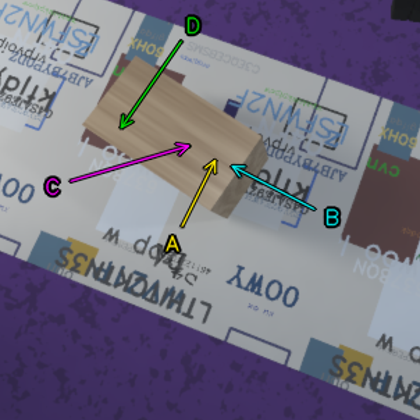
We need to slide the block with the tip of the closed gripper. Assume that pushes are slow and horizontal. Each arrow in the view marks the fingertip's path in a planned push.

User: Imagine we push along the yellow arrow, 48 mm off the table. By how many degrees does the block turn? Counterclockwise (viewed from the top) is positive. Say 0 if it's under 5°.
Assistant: 31
